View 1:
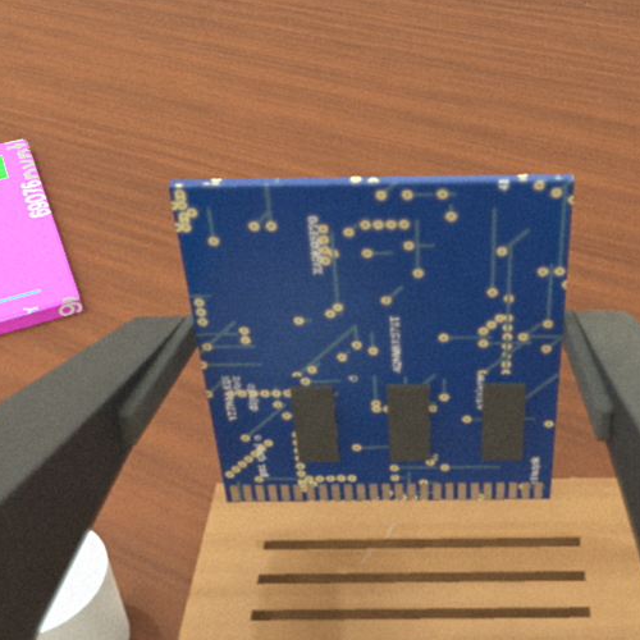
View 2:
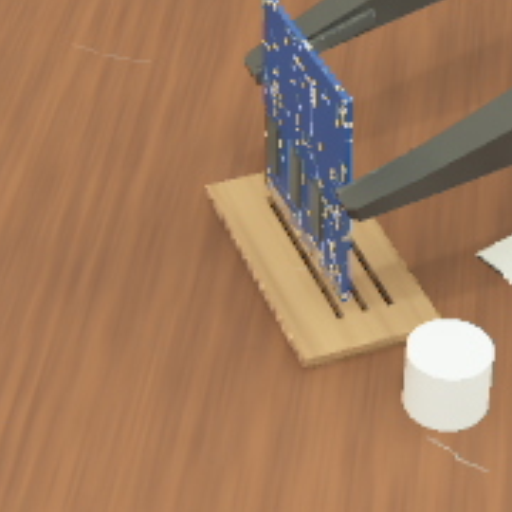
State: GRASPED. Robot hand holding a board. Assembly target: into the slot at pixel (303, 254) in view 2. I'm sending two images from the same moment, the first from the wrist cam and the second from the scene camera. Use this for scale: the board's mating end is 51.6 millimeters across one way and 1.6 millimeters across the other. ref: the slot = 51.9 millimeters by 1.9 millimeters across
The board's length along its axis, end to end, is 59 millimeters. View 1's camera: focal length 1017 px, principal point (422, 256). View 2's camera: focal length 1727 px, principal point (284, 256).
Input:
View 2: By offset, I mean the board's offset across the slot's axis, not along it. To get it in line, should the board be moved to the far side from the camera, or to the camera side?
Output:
To the far side from the camera, 5.2 mm.
